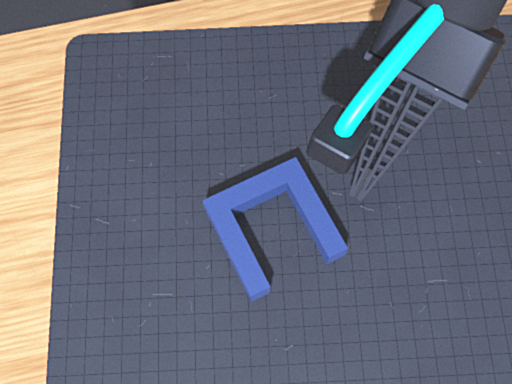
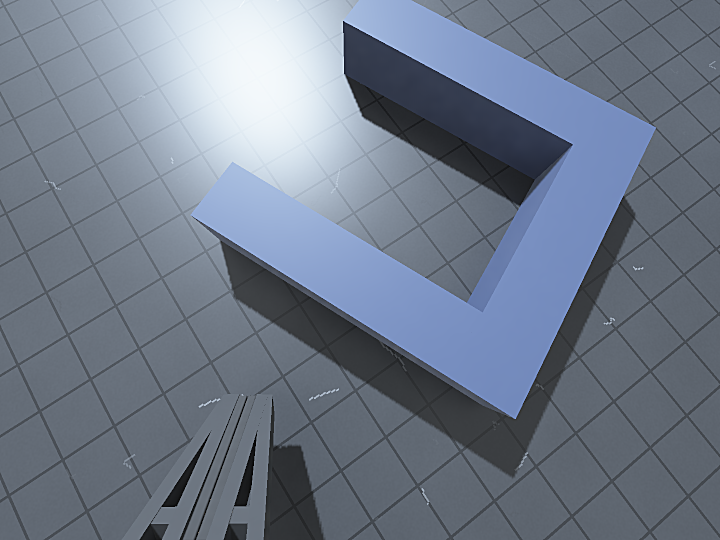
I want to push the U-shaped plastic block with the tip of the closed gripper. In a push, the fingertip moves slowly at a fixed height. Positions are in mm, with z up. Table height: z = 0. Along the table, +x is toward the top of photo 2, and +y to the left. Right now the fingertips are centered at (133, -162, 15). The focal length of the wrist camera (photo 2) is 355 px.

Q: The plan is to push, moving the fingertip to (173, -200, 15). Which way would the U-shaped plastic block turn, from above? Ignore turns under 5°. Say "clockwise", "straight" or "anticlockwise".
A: straight
